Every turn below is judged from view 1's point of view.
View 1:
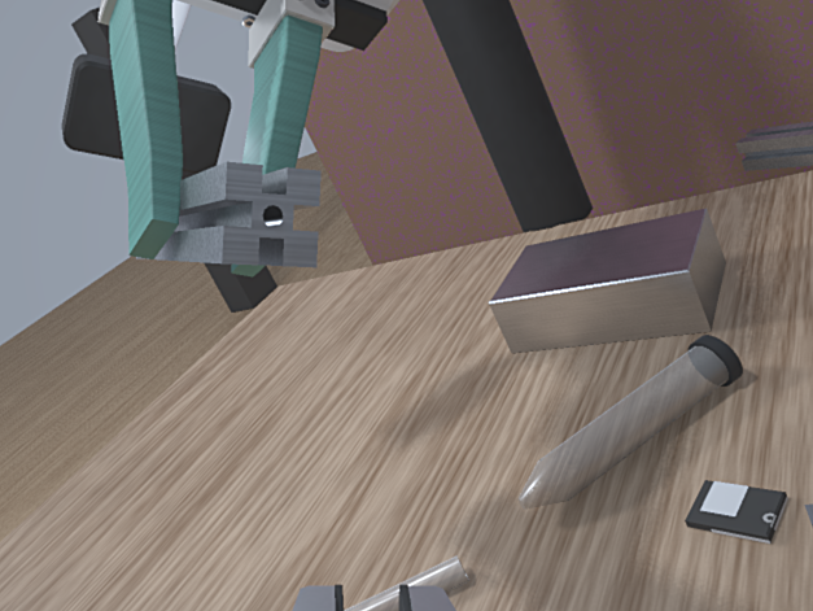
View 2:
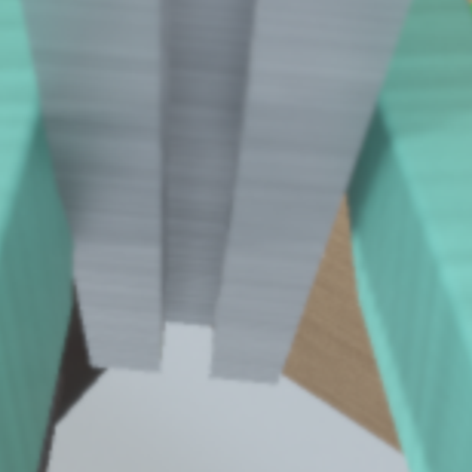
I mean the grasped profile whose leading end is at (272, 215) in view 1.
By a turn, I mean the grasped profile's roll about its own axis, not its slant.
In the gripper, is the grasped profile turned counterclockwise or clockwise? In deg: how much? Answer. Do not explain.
7.3° counterclockwise
